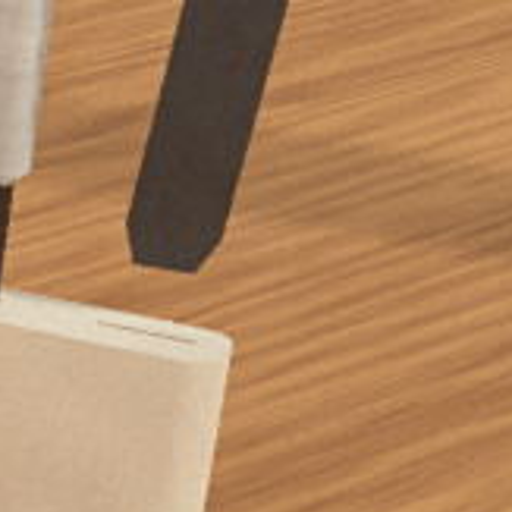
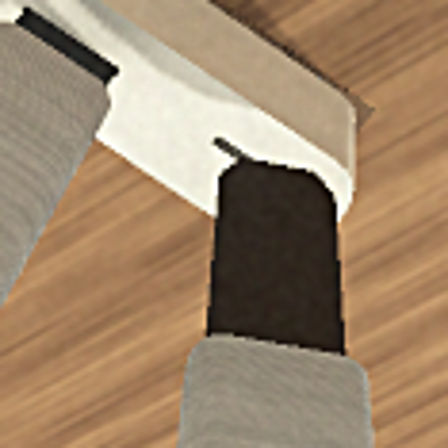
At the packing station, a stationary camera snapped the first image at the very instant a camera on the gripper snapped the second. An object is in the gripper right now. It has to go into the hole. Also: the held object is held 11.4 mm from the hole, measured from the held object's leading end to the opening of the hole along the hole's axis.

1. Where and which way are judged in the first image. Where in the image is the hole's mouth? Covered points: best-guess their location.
[146, 332]
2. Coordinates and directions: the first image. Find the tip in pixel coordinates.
[163, 269]
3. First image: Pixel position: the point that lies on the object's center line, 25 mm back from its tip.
[195, 151]
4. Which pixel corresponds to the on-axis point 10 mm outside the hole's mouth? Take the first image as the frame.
[154, 284]
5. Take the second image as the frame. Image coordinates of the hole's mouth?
[261, 170]
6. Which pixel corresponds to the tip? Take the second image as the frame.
[277, 165]
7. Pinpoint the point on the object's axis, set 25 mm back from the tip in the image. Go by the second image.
[276, 238]
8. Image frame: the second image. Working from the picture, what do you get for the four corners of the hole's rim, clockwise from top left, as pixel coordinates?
[217, 134], [311, 198], [305, 206], [211, 143]
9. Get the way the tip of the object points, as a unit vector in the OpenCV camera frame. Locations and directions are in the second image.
[-0.03, -0.44, 0.90]
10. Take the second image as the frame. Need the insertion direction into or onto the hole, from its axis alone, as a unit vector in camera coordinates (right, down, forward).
[0.02, -0.32, 0.95]
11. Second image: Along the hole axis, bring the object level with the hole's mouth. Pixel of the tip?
[281, 143]
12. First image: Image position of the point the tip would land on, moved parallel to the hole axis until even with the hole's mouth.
[154, 324]
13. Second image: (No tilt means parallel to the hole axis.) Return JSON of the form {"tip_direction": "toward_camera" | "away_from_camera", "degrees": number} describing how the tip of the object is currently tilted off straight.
{"tip_direction": "toward_camera", "degrees": 7}
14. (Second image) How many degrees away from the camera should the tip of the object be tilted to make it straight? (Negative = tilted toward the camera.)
7°
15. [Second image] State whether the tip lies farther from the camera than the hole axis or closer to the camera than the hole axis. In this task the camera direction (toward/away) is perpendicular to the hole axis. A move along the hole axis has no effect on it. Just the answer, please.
closer
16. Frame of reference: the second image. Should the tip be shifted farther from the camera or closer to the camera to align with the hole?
farther
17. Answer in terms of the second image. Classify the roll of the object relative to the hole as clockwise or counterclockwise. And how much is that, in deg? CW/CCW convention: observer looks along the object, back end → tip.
22° counterclockwise
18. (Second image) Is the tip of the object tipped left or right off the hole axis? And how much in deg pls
4° left
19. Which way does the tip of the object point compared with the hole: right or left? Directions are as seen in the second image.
Left
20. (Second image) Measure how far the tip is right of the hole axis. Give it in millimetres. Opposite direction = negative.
2
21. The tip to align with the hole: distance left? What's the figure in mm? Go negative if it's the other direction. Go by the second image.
2
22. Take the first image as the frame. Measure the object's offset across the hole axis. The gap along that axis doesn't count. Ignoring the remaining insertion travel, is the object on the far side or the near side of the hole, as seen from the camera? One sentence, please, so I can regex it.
It is on the far side.
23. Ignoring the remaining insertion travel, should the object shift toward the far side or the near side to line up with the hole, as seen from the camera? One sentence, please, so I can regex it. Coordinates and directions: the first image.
It should shift toward the near side.
